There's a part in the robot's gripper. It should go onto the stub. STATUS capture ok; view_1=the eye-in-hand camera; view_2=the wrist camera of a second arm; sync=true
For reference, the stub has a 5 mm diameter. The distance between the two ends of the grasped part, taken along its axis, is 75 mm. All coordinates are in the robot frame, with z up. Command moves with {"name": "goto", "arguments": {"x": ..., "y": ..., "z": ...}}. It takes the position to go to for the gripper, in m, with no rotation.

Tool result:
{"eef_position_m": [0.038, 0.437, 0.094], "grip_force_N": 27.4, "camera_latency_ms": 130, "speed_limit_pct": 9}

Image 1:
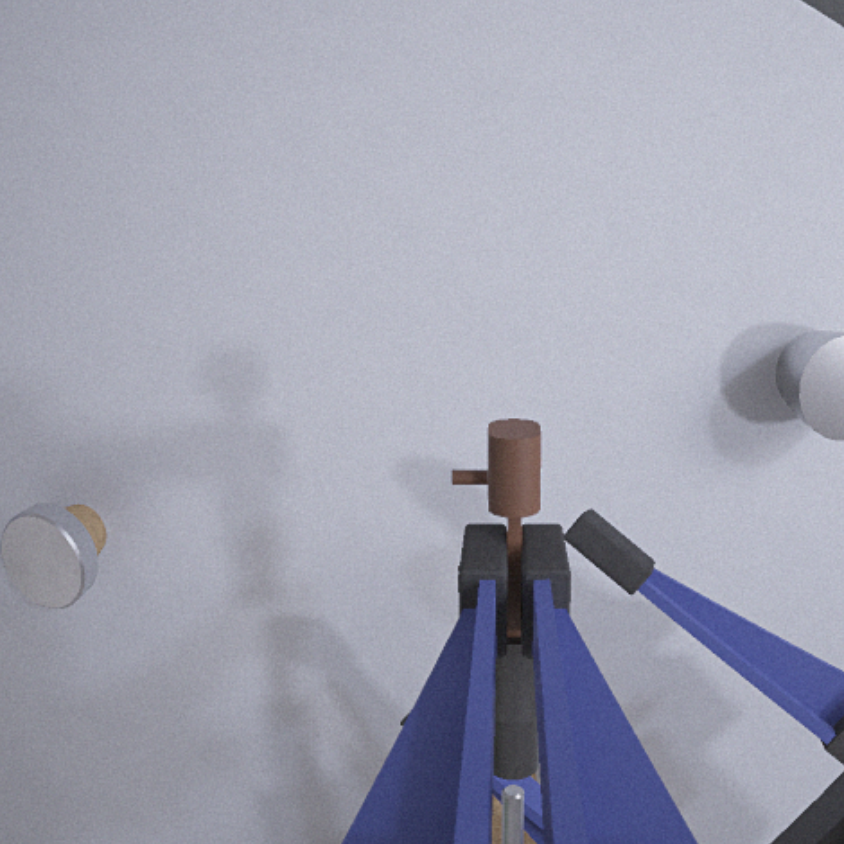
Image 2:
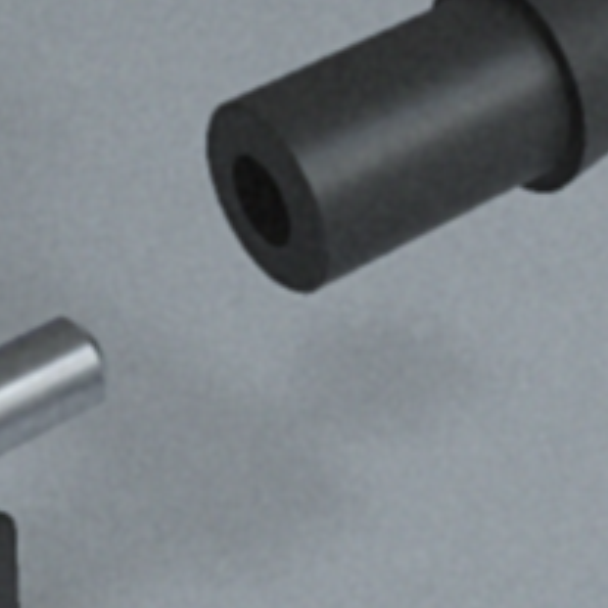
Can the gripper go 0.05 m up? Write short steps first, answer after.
Now at [0.038, 0.437, 0.094]
Move by [0.000, 0.000, 0.050]
x: 0.038 + 0.000 = 0.038
y: 0.437 + 0.000 = 0.437
z: 0.094 + 0.050 = 0.144
Answer: {"name": "goto", "arguments": {"x": 0.038, "y": 0.437, "z": 0.144}}
